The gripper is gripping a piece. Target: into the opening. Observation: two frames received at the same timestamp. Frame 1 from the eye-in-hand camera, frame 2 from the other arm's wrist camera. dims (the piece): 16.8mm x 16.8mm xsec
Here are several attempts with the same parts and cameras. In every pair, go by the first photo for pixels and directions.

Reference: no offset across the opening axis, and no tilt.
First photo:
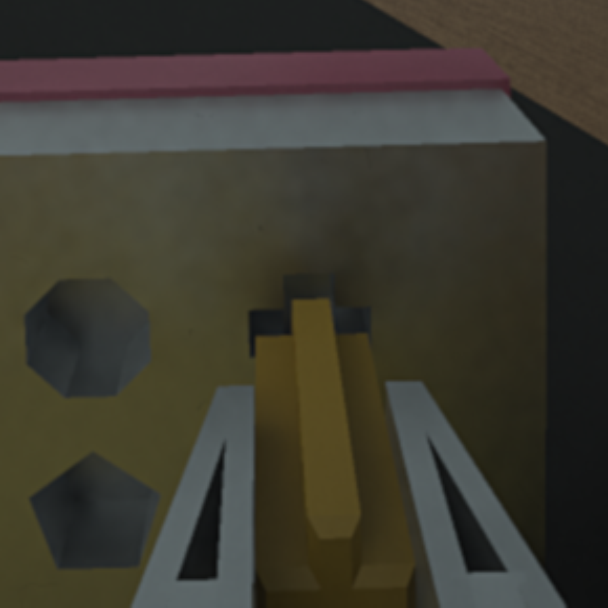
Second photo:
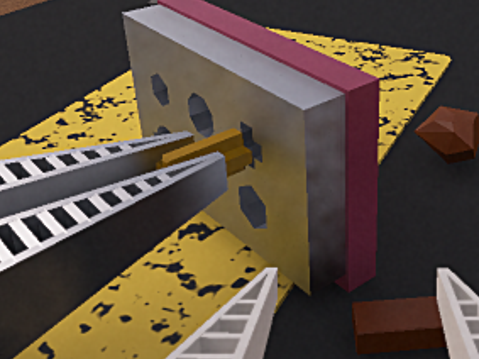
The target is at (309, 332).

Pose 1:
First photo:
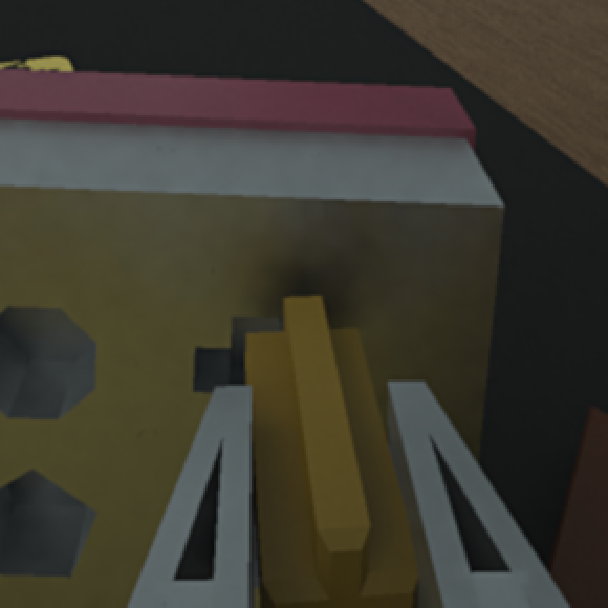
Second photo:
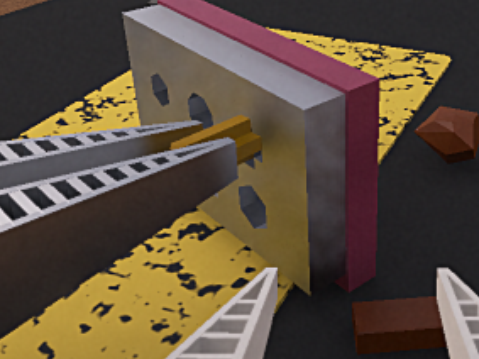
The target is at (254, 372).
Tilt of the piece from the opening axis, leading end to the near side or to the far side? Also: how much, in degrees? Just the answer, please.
0.3 deg to the near side

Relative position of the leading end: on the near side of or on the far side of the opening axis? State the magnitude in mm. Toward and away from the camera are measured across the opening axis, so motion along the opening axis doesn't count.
8 mm to the near side
